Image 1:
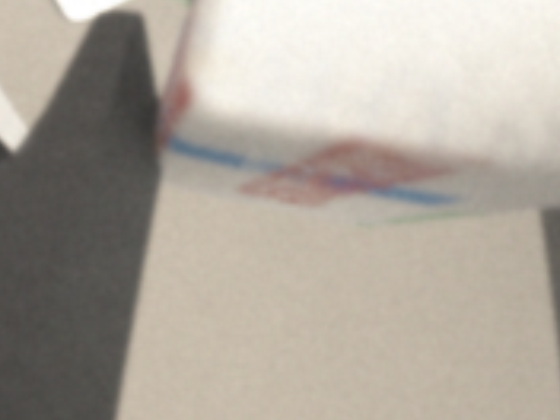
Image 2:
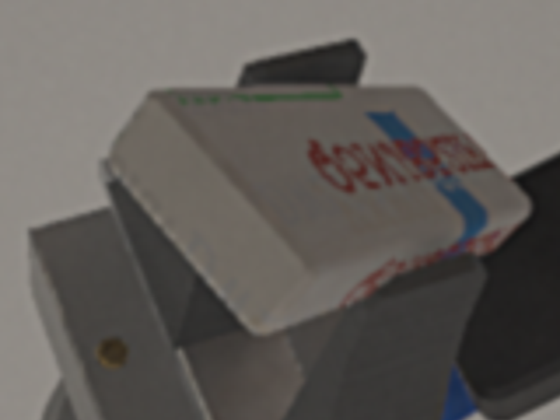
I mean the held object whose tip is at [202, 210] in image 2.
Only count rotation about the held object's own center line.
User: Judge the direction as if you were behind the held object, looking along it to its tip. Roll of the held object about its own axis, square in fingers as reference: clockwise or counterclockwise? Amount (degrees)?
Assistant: 10° clockwise
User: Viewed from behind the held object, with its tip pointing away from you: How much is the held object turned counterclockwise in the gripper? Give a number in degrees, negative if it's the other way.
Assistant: -10
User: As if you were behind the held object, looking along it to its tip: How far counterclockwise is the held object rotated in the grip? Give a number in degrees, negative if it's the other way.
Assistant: -10
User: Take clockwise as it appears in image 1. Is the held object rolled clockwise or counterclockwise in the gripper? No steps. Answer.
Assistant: clockwise
